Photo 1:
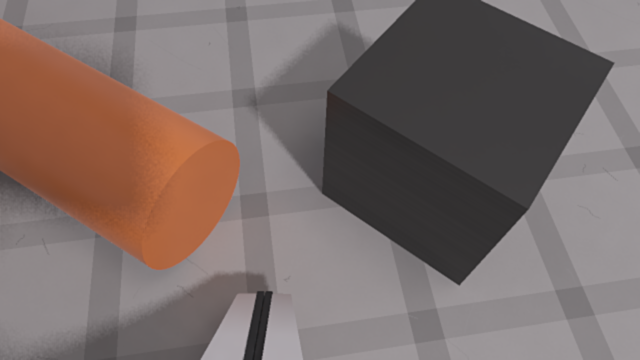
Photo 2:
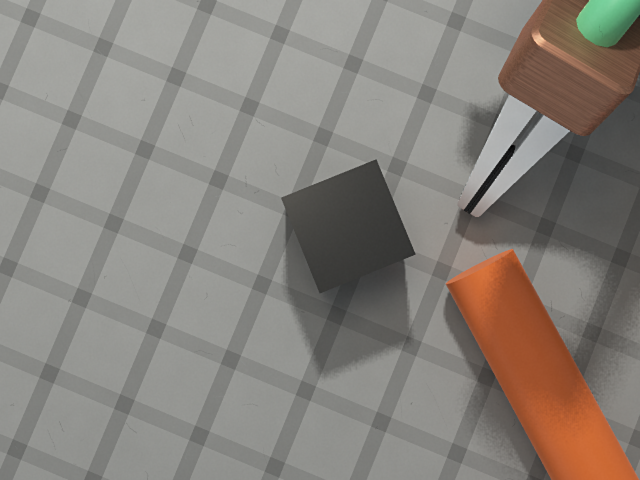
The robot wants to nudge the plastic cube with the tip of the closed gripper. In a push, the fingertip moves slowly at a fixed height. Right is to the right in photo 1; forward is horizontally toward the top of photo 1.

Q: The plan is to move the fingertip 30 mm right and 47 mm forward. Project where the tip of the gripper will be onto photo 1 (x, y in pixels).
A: [387, 133]

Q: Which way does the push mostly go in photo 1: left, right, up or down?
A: up

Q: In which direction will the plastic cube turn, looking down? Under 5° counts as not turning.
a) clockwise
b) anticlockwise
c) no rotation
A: a
